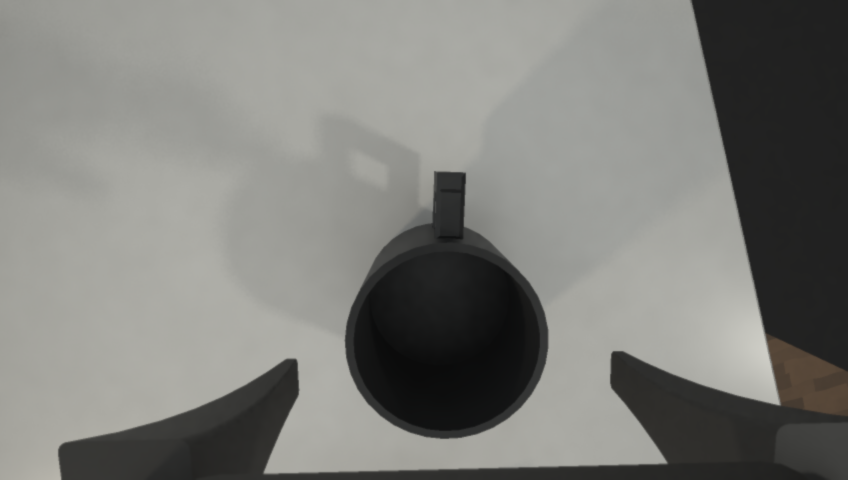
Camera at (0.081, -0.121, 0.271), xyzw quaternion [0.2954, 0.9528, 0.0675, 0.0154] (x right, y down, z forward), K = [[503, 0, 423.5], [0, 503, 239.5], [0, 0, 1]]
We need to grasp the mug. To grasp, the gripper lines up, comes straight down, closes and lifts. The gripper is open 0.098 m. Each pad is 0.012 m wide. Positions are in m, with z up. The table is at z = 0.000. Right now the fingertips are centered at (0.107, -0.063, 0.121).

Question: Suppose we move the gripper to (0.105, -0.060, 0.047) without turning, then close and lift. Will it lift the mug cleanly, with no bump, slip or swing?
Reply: Yes.

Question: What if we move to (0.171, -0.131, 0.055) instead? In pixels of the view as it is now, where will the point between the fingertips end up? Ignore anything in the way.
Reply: (234, 269)
